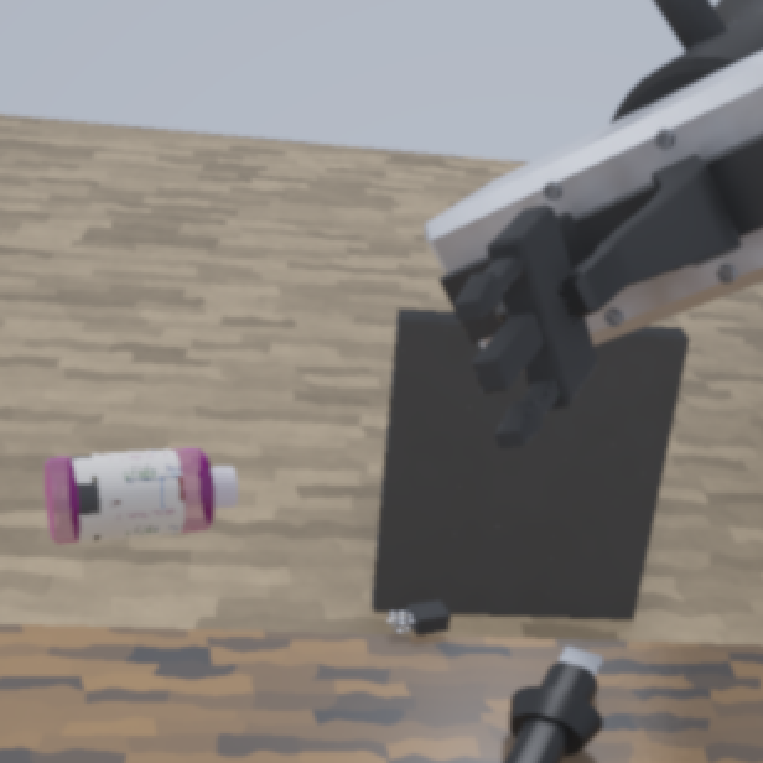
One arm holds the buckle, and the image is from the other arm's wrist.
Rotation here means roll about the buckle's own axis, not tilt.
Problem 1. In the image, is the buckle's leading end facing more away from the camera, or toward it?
toward

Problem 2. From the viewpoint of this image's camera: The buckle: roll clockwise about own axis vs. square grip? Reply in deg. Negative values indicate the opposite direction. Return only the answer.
+13.2

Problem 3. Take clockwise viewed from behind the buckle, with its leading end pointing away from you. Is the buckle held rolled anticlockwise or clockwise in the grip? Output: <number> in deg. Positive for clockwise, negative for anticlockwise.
-13.2

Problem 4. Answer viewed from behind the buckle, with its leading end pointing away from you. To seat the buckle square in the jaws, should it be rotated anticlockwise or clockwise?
clockwise
